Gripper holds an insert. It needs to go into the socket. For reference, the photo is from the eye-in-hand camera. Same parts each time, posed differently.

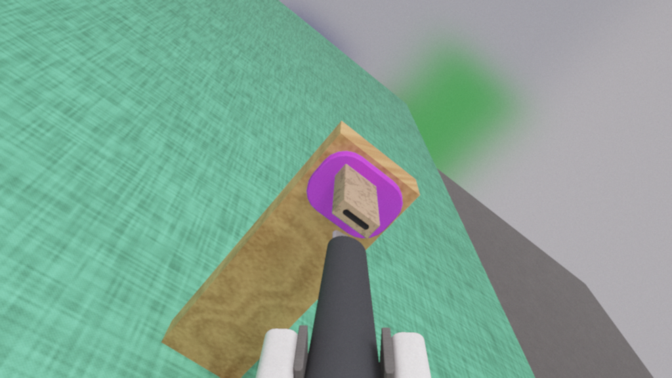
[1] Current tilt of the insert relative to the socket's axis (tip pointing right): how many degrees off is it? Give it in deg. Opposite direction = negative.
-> 0.1

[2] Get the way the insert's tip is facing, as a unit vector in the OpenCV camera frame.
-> [0.03, -0.41, 0.91]

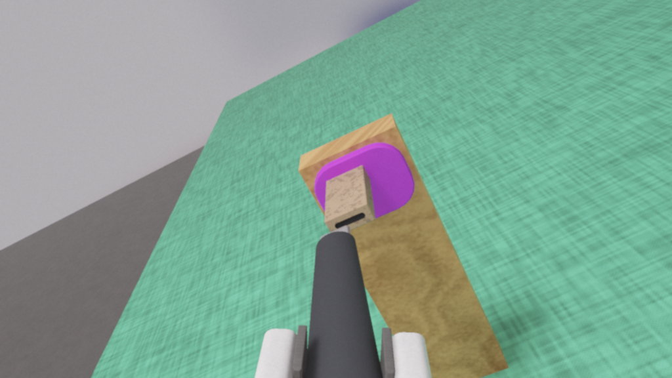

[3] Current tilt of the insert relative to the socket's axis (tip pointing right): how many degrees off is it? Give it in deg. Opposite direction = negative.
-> -1.8

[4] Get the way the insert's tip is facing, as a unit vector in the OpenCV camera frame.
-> [-0.03, -0.45, 0.89]

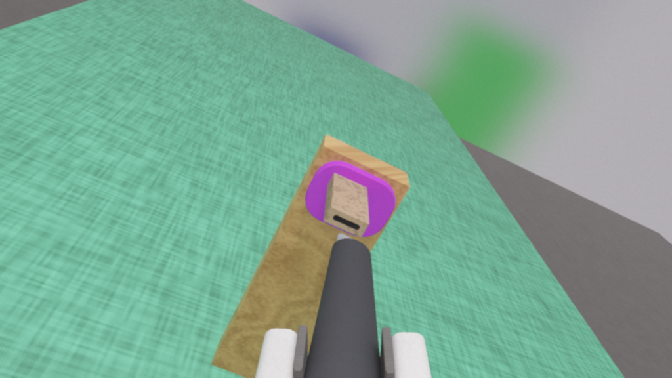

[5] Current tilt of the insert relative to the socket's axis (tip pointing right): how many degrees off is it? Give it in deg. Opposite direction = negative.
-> 1.7

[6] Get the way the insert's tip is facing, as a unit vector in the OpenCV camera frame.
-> [0.06, -0.40, 0.92]

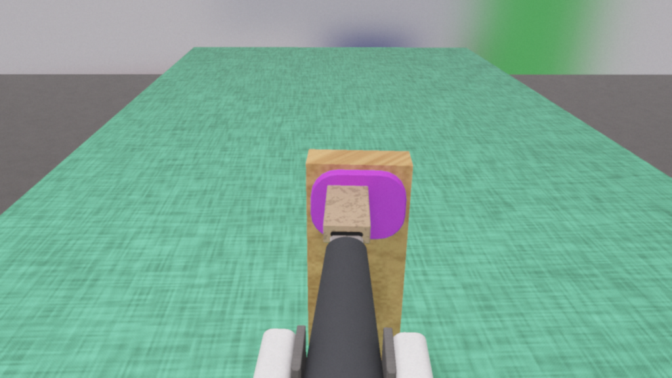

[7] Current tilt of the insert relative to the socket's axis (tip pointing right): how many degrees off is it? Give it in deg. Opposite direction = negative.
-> 0.0

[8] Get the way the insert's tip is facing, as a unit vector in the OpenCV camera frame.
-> [0.03, -0.42, 0.91]
